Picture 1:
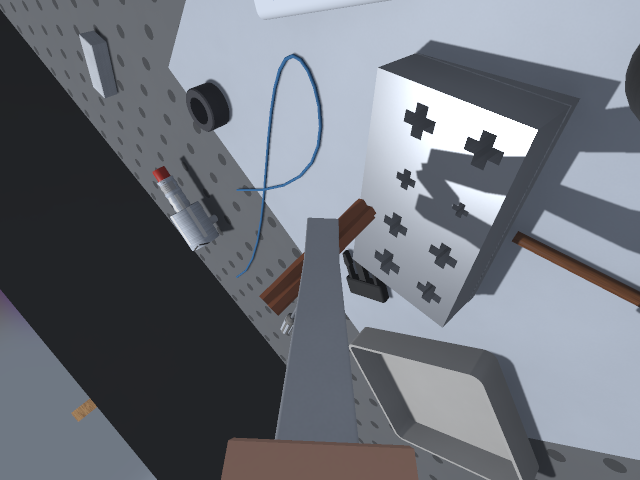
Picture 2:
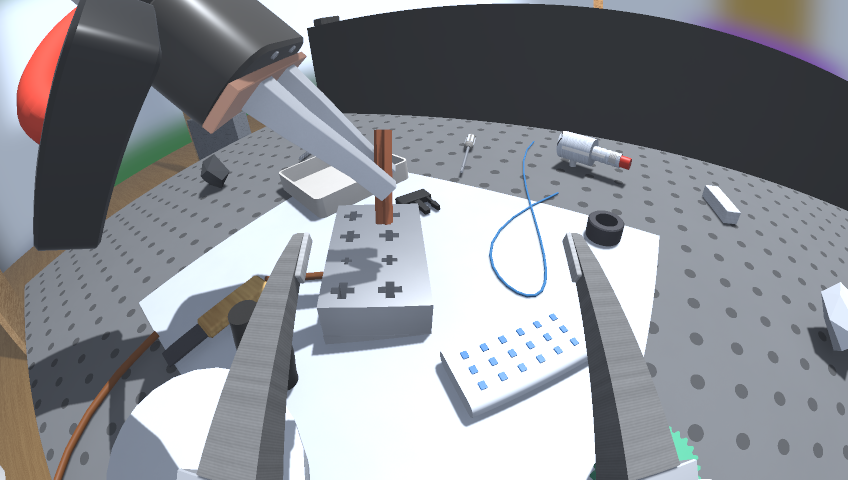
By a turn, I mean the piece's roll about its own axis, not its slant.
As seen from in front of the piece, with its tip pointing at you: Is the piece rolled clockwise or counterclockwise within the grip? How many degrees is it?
29° clockwise

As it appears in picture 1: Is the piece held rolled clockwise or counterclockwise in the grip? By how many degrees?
29° counterclockwise
